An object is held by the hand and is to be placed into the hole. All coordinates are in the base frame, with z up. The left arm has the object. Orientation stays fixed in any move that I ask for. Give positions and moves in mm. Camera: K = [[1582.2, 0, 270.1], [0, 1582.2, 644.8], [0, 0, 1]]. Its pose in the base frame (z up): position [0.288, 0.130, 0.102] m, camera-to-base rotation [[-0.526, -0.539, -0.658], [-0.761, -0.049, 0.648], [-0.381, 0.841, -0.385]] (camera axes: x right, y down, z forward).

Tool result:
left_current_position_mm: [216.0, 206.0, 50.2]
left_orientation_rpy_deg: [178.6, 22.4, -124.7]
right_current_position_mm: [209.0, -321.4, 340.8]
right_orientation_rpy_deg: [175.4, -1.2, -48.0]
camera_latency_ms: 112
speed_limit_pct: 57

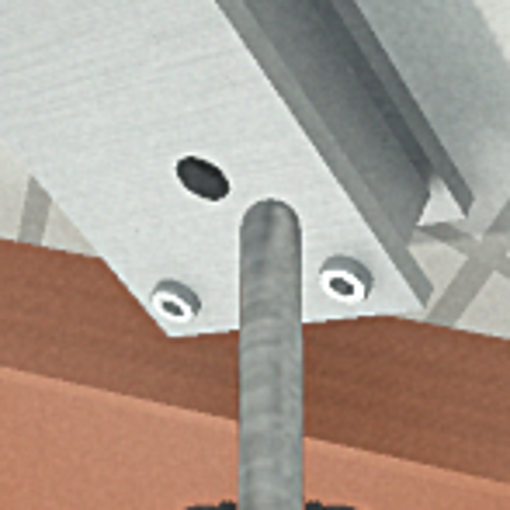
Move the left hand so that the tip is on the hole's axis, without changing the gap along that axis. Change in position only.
[-2.2, 13.6, 0.0]

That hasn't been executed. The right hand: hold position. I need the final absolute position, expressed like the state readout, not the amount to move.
[209.0, -321.4, 340.8]
